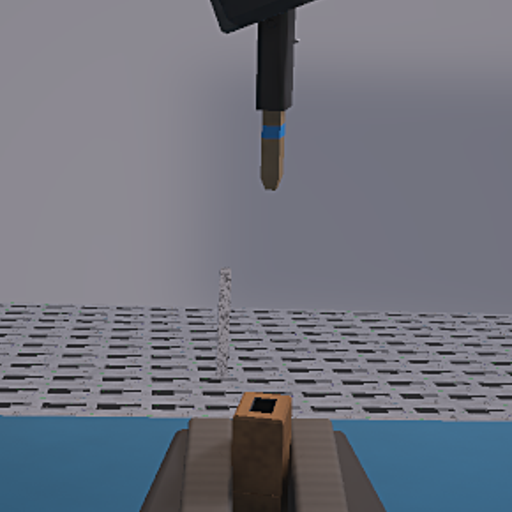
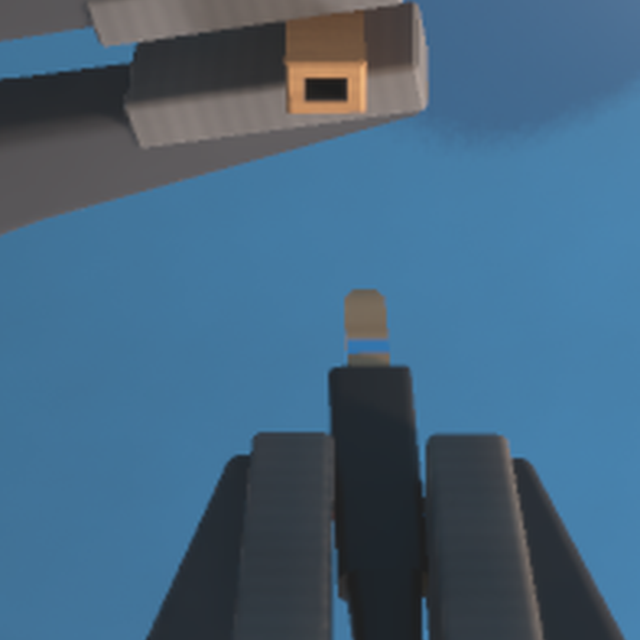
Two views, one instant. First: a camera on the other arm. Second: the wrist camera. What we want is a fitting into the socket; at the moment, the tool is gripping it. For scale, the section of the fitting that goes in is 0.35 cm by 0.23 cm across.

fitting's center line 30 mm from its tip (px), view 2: (383, 577)
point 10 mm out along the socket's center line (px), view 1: (265, 335)
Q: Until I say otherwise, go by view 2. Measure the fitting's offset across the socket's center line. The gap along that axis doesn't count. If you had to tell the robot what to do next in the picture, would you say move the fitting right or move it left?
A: I'd say move it left.
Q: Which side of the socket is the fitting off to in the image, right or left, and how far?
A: Right, 3.2 mm
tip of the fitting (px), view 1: (271, 188)
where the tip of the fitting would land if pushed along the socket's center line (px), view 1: (265, 394)
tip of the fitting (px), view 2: (363, 293)
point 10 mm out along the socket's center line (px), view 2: (326, 155)
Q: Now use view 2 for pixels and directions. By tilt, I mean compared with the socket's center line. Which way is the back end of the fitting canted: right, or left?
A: It's canted right.
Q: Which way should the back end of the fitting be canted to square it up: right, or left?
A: It should be canted left.
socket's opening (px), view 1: (263, 405)
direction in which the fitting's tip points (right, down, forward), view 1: [-0.02, 0.95, 0.30]
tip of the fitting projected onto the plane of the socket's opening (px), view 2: (357, 88)
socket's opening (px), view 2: (325, 90)
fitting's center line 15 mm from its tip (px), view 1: (275, 67)
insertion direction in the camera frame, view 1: [-0.02, 0.94, 0.33]
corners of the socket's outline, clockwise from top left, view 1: (255, 397), (275, 399), (271, 413), (250, 410)
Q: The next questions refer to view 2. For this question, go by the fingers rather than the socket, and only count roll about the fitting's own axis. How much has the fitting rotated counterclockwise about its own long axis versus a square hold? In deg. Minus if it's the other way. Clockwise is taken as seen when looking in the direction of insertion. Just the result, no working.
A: 0
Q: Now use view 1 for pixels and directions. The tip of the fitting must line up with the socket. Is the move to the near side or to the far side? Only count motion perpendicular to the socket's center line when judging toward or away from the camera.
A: near side
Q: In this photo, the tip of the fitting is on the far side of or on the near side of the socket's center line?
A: far side
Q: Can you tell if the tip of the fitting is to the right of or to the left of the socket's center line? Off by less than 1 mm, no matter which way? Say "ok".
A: ok
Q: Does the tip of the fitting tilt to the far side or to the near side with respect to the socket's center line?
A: near side
